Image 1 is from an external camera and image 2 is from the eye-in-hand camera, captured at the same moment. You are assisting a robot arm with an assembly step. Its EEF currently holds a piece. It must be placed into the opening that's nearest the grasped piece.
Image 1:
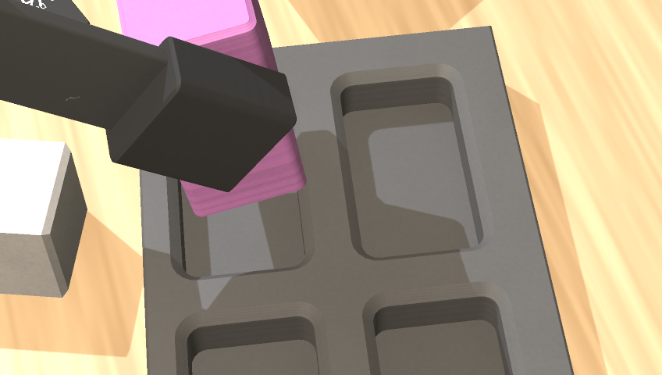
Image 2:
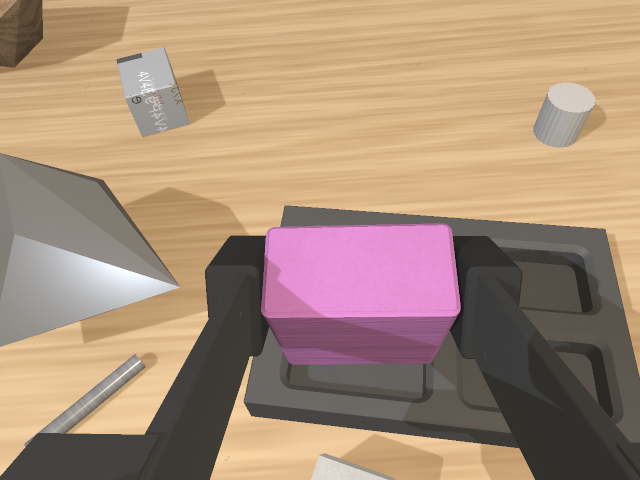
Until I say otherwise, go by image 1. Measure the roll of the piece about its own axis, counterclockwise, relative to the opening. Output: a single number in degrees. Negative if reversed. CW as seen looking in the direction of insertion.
6
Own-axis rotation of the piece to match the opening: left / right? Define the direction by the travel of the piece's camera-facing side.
Left
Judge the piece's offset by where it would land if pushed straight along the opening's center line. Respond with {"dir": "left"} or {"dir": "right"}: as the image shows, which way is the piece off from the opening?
{"dir": "right"}
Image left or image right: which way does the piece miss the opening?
Image right
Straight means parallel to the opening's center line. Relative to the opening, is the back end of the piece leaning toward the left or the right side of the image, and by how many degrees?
Toward the left side, 8 degrees
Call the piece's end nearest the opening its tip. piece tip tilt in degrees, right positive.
8
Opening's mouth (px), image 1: (236, 175)
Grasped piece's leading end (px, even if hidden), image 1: (233, 121)
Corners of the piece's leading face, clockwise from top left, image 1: (169, 61), (263, 34), (303, 187), (200, 216)
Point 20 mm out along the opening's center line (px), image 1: (227, 110)
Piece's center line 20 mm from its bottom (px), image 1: (208, 52)
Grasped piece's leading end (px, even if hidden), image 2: (358, 328)
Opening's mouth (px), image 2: (357, 352)
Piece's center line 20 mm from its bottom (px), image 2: (358, 305)
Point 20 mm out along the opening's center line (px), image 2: (358, 325)
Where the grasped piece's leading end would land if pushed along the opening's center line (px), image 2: (357, 350)
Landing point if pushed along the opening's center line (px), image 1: (240, 174)
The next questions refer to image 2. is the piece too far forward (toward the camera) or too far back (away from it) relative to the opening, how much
too far back, 1 mm
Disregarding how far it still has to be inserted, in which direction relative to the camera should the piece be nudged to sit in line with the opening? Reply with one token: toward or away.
toward
